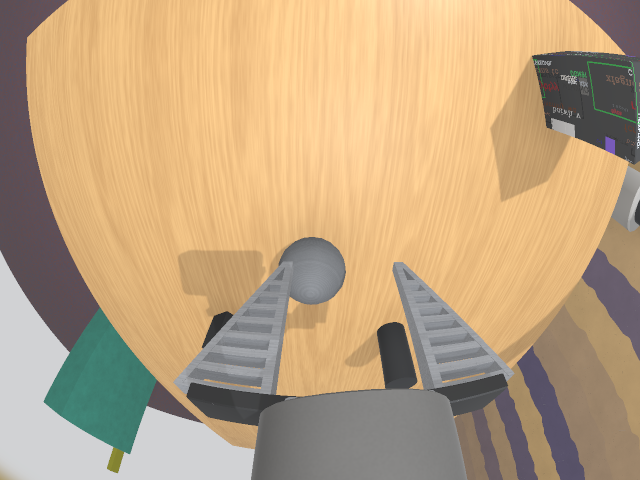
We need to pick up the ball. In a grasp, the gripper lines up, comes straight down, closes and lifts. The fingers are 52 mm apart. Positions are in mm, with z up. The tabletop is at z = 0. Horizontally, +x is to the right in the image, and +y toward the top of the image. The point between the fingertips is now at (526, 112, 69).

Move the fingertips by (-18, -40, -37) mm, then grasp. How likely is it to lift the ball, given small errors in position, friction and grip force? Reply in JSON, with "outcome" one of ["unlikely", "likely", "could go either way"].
{"outcome": "could go either way"}

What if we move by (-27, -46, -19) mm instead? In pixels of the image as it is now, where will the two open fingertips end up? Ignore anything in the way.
(262, 299) and (337, 300)

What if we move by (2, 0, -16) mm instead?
(300, 248) and (390, 248)
